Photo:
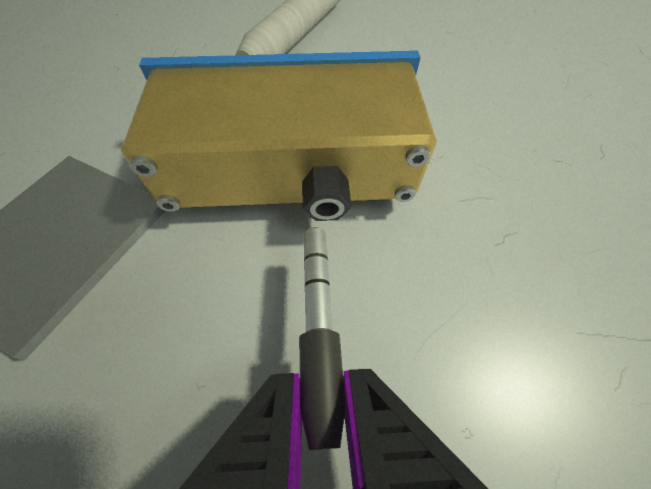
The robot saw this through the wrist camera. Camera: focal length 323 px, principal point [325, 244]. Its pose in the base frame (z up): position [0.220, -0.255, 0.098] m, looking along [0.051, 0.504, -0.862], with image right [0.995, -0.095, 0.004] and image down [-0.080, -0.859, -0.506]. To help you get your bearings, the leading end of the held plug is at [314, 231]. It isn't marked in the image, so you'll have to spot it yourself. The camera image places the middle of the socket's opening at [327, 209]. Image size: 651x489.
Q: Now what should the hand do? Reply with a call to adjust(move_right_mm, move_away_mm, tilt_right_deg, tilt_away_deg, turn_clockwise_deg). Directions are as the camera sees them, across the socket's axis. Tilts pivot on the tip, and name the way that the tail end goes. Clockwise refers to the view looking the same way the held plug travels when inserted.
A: adjust(4.0, 0.1, 0, 3, 0)
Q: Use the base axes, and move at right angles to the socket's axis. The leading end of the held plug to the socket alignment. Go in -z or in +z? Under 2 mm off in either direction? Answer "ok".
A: ok
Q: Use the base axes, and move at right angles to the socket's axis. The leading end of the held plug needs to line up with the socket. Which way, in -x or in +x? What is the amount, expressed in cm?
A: 0.40 cm +x
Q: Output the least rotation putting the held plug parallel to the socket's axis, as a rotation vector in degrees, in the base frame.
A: [3, 0, 0]
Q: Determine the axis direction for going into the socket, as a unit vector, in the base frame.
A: [0.04, 1.00, 0.00]
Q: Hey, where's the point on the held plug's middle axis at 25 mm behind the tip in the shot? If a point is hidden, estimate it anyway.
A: [318, 316]
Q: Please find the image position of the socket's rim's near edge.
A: [327, 202]
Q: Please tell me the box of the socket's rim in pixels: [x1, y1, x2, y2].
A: [315, 202, 339, 216]
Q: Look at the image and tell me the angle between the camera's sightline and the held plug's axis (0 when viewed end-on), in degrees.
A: 54.5
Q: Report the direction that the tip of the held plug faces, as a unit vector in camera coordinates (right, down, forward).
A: [-0.06, -0.84, 0.55]
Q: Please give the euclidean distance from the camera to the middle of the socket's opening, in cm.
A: 9.6 cm
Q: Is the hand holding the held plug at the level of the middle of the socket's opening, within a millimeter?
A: no
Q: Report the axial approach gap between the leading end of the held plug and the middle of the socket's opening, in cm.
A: 0.77
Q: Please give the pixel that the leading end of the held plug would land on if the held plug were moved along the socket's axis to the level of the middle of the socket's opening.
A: [313, 210]
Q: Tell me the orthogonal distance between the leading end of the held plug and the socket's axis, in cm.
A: 0.40
